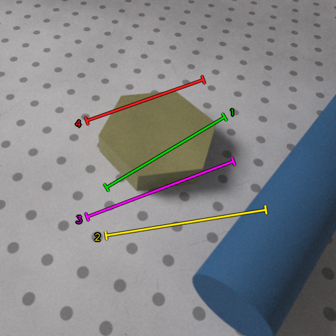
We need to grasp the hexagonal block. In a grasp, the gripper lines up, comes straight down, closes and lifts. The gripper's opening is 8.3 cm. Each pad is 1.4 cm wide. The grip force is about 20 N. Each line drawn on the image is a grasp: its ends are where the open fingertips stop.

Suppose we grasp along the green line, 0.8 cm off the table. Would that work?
Yes
